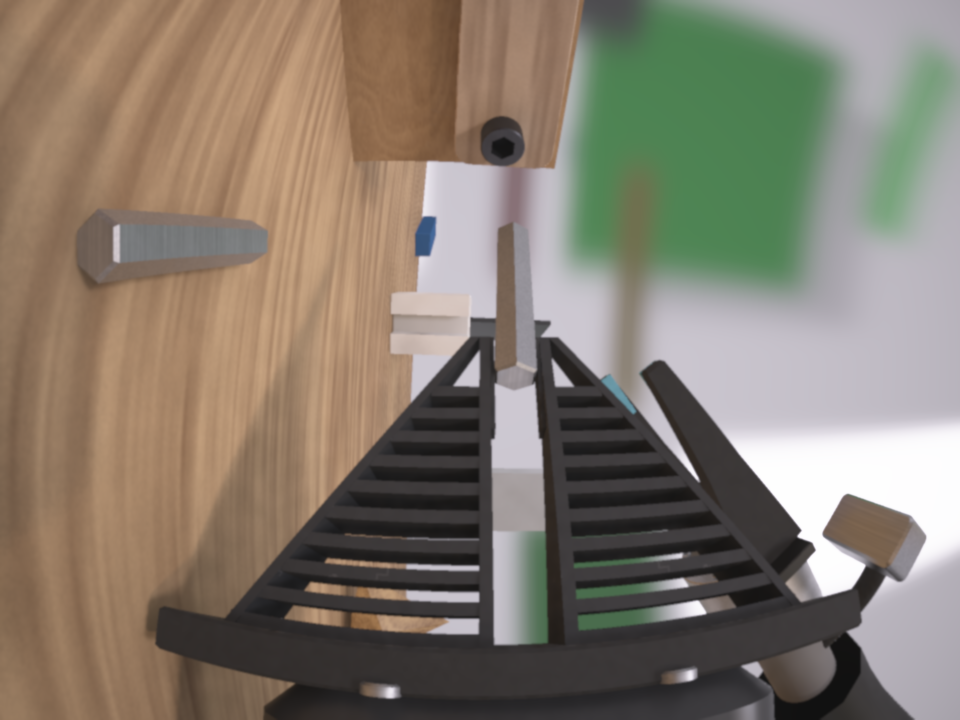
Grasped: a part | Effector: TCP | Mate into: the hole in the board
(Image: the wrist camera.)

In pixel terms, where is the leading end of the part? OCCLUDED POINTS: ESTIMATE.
[512, 234]
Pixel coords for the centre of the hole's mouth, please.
[502, 148]
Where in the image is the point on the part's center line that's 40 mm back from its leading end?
[515, 374]
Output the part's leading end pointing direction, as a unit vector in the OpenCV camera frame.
[0.04, -0.77, 0.64]
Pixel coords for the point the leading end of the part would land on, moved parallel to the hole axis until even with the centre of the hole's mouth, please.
[503, 139]
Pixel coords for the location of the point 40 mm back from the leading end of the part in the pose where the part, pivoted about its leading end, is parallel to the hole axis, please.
[524, 380]
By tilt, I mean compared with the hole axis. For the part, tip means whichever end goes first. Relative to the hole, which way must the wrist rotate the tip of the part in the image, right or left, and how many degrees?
Left, 2 degrees
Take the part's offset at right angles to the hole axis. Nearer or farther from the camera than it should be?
nearer
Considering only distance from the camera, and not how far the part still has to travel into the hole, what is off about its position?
It is too close to the camera
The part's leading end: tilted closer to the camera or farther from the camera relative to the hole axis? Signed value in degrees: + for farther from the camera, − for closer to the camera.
3
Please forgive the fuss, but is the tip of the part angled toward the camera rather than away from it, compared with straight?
No
